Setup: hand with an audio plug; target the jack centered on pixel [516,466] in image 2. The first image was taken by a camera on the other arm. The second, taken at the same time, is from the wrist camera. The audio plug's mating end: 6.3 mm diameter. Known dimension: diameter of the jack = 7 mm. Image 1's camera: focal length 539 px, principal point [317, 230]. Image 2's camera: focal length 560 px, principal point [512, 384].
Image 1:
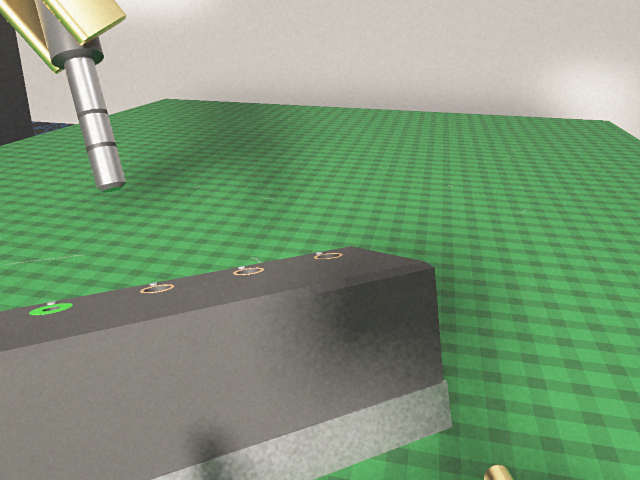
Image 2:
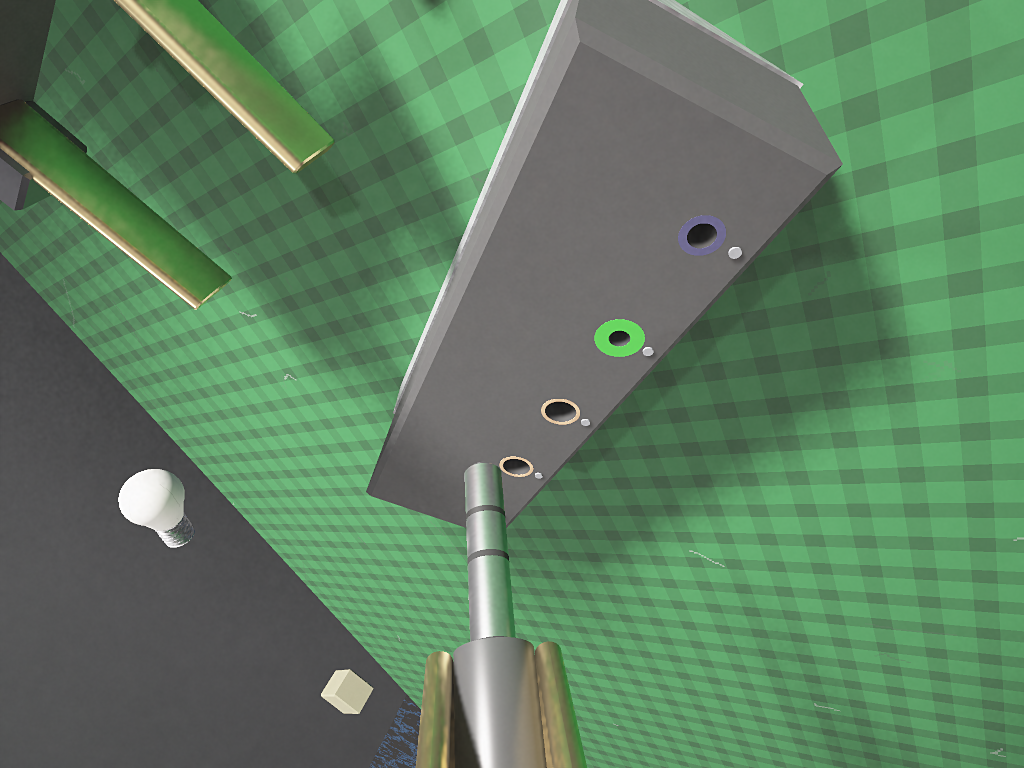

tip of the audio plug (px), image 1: [112, 189]
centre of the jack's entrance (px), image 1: [248, 271]
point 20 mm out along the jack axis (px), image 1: [239, 200]
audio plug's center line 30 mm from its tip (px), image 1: [78, 59]
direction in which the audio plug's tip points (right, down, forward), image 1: [0.26, 0.96, -0.03]
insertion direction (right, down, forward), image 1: [0.10, 0.99, 0.13]
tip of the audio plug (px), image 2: [482, 469]
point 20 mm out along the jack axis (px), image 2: [504, 538]
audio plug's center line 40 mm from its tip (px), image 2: [498, 736]
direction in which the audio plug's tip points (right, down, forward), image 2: [-0.09, -0.73, 0.68]
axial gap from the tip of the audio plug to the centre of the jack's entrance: 27 mm
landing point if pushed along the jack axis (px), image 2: [505, 360]
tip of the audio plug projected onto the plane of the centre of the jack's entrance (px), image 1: [131, 308]

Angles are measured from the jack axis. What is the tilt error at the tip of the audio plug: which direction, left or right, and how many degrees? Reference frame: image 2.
Left, 13°

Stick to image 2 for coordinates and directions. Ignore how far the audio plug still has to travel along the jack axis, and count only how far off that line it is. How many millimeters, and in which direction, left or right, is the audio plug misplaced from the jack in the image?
7 mm, left

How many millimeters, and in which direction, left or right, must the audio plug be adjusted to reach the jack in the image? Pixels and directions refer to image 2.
7 mm, right

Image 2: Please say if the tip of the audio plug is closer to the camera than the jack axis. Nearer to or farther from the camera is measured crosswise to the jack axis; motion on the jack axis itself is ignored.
yes

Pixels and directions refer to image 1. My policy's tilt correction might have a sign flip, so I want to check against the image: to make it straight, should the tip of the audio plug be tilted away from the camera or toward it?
The tip should be tilted away from the camera.
